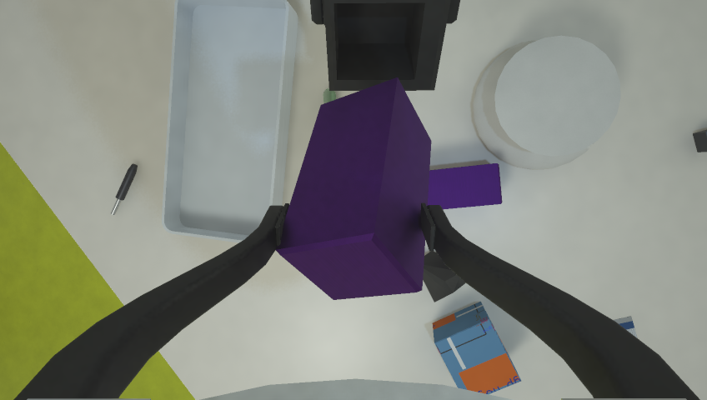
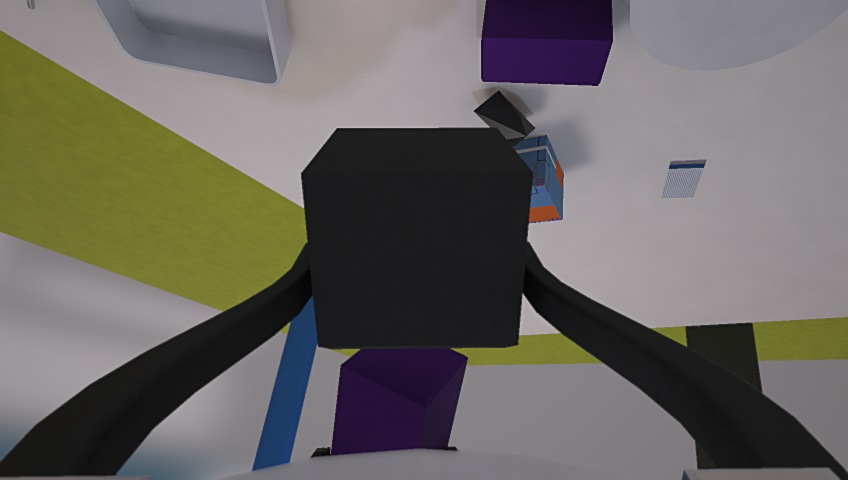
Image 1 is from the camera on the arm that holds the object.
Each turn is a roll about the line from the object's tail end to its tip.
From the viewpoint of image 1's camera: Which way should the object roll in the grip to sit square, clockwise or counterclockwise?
clockwise
